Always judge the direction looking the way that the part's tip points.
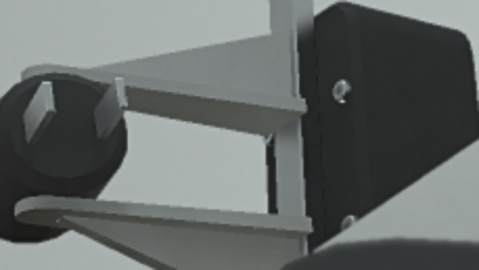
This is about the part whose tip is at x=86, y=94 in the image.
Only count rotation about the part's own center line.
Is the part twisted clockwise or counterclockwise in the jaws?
clockwise

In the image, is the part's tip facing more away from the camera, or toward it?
toward
